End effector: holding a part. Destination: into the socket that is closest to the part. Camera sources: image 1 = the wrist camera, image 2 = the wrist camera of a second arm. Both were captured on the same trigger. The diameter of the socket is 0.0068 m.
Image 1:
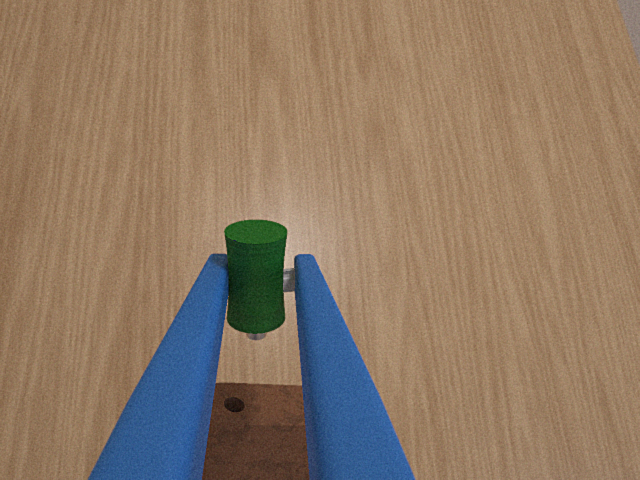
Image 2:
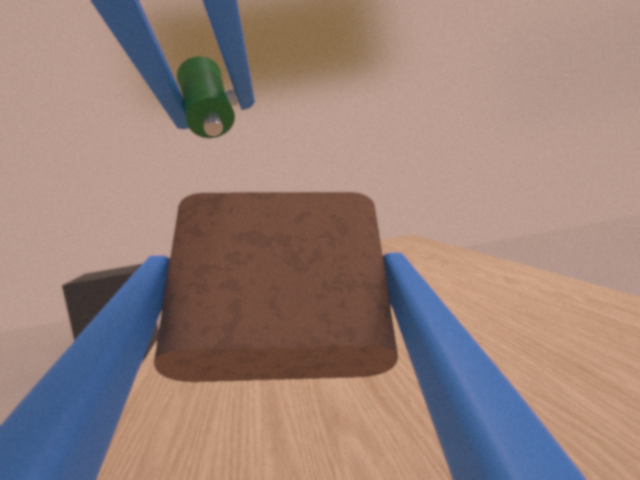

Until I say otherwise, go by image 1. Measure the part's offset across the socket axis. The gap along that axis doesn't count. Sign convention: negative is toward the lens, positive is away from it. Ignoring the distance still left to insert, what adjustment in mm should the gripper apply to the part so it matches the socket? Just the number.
4.4

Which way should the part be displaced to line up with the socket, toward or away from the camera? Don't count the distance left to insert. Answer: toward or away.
away

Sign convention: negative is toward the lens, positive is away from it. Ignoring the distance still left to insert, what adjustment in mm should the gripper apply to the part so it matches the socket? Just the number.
4.4

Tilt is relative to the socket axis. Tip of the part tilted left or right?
Right

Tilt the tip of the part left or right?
Left

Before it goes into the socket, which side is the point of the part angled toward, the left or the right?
It's angled toward the right.

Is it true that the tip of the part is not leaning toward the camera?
Yes

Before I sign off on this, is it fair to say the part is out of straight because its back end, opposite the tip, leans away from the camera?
No
